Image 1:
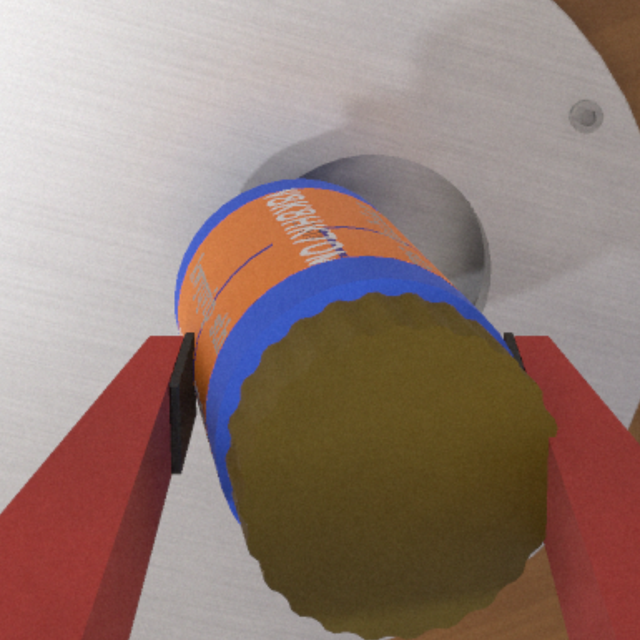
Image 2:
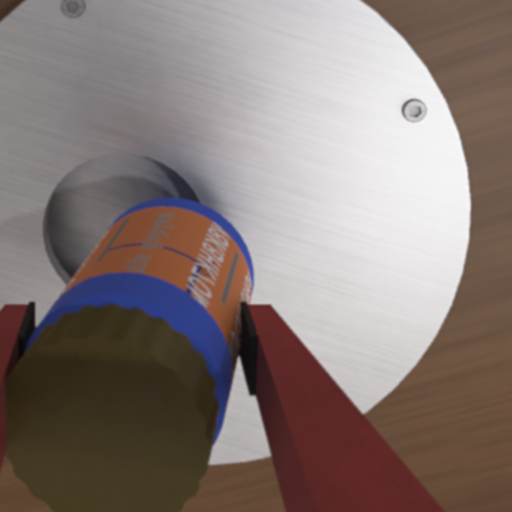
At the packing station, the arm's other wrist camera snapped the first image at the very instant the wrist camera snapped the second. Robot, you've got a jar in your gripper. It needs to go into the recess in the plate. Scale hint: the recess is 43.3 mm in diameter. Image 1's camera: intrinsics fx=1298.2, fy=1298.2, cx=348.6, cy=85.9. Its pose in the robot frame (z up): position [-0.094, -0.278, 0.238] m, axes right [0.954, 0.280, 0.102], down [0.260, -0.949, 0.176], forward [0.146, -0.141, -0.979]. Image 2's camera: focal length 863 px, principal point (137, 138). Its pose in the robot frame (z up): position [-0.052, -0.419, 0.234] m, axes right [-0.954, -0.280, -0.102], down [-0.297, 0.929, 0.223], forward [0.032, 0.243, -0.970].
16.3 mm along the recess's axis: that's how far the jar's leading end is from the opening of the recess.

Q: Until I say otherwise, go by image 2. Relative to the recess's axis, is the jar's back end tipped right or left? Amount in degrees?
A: Left, 6.1 degrees
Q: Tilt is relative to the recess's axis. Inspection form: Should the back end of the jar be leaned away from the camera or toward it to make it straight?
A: The back end should be leaned 3.1° toward the camera.
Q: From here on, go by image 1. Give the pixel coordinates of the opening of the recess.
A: (369, 275)
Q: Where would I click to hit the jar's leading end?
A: (292, 292)
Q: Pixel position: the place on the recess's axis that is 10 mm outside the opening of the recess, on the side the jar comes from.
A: (376, 294)
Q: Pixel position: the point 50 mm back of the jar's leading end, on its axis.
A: (362, 412)
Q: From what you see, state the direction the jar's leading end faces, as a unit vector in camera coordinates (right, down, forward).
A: [-0.22, -0.15, 0.97]
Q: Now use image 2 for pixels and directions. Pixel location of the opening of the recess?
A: (124, 233)
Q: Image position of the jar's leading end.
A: (175, 269)
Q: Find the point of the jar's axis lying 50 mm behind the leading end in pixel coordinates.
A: (128, 374)
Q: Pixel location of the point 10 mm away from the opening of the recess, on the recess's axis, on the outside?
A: (119, 246)
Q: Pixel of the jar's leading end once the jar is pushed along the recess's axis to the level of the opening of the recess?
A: (179, 246)
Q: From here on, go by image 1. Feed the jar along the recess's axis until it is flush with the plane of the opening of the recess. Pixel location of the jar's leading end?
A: (286, 260)
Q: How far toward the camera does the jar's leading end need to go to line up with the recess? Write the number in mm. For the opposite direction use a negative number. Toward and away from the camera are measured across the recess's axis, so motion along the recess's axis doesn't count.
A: -6.6
